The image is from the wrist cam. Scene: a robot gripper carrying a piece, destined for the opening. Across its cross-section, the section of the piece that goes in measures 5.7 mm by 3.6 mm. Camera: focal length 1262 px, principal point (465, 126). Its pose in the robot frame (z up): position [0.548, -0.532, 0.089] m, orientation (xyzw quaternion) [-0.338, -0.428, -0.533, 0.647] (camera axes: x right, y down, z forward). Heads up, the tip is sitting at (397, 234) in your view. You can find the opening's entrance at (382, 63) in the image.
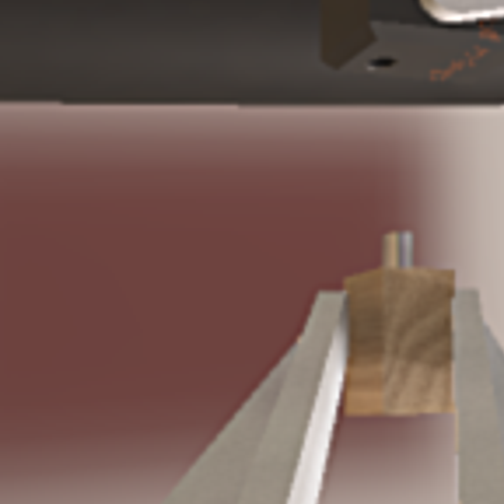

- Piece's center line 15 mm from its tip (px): (399, 337)
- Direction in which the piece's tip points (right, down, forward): [-0.02, -0.98, 0.21]
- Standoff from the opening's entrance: 26.5 mm
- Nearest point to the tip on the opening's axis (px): (383, 235)
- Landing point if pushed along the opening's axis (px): (395, 62)

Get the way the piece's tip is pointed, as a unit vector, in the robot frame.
[-1.00, 0.00, 0.05]

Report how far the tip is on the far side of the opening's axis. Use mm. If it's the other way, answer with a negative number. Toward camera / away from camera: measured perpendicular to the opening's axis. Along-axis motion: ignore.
-0.8

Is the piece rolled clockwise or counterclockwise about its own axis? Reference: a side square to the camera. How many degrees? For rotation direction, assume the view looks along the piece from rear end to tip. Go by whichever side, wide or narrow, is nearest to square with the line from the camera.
Can't tell exactly from this view: somewhere between 46 degrees clockwise and 4 degrees clockwise. I'd look again from closer, or from another side.

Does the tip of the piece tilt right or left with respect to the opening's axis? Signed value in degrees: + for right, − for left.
0

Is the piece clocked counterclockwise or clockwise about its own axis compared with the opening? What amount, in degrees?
Unclear from this view: somewhere between 32 degrees clockwise and 11 degrees counterclockwise. A closer look or another angle would help.

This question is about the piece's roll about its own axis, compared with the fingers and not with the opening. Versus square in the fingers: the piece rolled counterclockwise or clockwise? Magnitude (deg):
Unclear from this view: somewhere between 31 degrees clockwise and 11 degrees counterclockwise. I'd look again from closer, or from another side.

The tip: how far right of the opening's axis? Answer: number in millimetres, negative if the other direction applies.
2.1

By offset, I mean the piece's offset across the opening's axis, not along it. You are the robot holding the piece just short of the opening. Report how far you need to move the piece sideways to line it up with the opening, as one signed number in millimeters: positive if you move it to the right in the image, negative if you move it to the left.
-2.1 mm
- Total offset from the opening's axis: 2.2 mm
